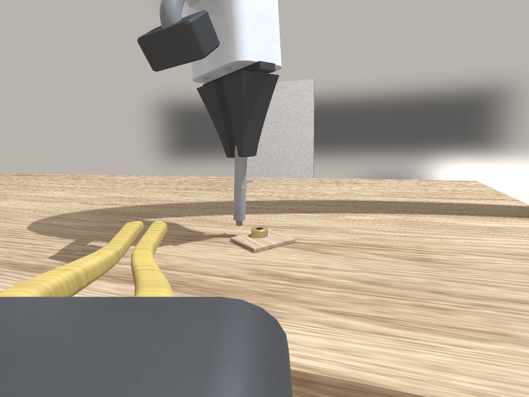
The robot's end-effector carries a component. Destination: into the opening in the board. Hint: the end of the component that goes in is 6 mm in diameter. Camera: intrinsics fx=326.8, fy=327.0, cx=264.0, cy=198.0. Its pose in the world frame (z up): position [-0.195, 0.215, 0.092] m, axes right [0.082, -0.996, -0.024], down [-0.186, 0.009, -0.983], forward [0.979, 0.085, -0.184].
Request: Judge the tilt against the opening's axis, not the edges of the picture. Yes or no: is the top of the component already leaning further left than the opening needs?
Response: no

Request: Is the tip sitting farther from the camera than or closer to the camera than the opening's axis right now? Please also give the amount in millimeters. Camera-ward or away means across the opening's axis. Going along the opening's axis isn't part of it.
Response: Unclear from this view: probably between 3.0 mm farther and 18.0 mm farther. A closer look or another angle would help.

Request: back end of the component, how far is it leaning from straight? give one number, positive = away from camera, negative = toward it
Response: -7°

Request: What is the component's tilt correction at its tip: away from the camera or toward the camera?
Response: The tip needs 7° toward the camera.

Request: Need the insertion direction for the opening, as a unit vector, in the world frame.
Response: [0.00, 0.00, -1.00]

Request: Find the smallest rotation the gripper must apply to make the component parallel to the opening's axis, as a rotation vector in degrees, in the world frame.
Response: [-5, 7, 0]

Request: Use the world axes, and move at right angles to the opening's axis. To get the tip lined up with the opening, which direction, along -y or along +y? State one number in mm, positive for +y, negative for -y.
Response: -20.3

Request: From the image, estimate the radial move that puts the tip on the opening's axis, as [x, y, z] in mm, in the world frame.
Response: [-10.4, -20.3, 0.0]

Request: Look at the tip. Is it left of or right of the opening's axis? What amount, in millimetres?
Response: left, 18.7 mm

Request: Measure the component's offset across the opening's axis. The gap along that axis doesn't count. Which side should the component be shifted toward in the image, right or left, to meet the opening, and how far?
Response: Right, 18.7 mm
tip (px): (239, 224)
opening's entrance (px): (259, 228)
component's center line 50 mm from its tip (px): (240, 173)
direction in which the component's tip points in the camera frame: [-0.05, 0.95, 0.30]
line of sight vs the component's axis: 68°

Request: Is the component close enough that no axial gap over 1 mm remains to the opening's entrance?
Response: yes
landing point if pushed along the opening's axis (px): (239, 225)
